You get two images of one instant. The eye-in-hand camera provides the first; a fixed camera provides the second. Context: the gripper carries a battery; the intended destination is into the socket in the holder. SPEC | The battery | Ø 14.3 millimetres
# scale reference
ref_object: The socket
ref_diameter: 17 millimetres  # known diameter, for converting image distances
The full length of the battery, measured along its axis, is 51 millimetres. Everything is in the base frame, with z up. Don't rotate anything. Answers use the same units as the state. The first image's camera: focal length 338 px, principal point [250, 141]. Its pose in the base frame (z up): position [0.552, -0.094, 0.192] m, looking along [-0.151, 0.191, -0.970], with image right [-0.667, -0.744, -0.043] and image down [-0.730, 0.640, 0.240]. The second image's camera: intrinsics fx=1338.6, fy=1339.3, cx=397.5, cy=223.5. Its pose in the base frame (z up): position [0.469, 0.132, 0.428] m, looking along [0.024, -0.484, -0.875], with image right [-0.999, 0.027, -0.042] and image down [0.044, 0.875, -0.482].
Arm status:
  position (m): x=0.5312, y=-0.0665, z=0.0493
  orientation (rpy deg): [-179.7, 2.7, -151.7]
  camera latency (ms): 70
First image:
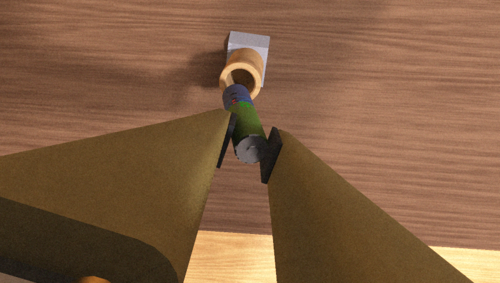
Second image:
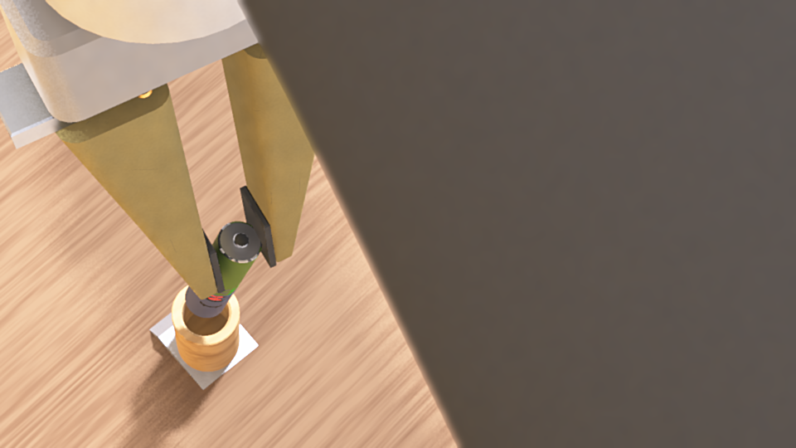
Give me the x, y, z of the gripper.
x=0.5312, y=-0.0665, z=0.0493
